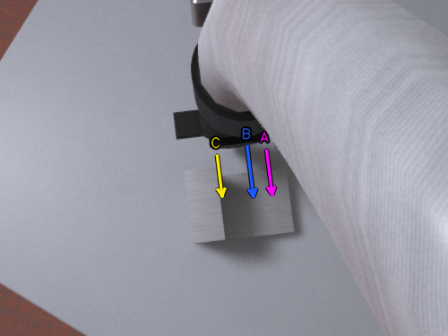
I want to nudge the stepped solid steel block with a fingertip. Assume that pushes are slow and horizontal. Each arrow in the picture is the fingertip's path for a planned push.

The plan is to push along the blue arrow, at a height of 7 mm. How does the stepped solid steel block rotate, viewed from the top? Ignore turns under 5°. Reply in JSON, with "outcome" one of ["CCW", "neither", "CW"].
{"outcome": "CW"}

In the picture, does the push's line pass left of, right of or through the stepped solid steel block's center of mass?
Right of it

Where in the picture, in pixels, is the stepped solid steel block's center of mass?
(223, 207)

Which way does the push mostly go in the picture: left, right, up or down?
down

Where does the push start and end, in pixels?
From (247, 146) to (253, 196)
